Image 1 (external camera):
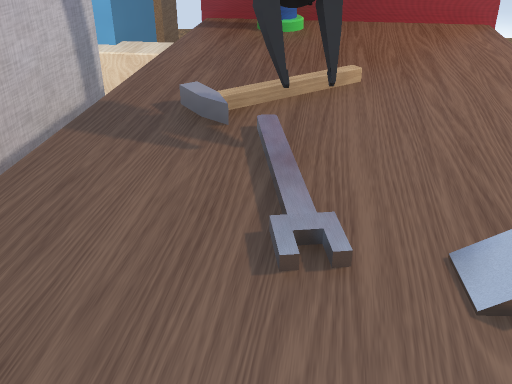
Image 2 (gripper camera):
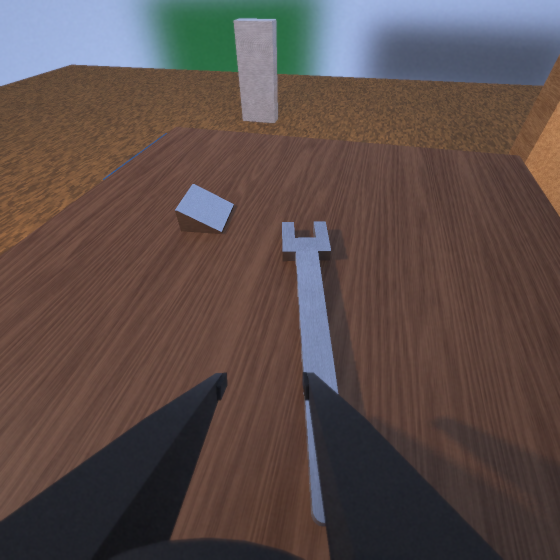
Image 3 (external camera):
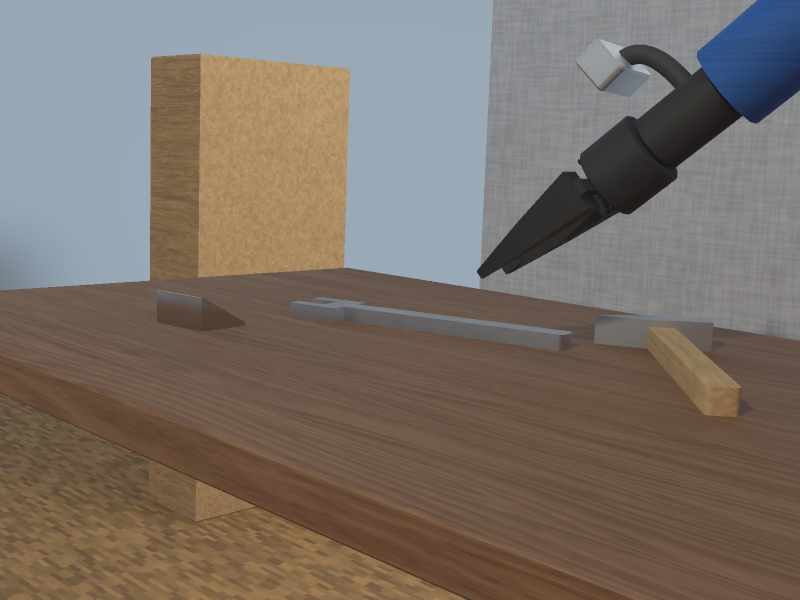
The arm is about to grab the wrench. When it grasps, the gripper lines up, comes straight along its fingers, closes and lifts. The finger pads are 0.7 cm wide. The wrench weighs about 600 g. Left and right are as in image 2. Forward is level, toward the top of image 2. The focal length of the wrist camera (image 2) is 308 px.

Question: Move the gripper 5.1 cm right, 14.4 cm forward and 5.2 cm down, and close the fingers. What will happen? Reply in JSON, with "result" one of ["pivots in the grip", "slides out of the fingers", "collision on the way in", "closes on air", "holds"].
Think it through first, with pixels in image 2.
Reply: Open fingertips: (306, 262) and (346, 262)
Their height above the table: 0.7 cm
Way in: a finger hits the wrench at (306, 266).
Answer: {"result": "collision on the way in"}
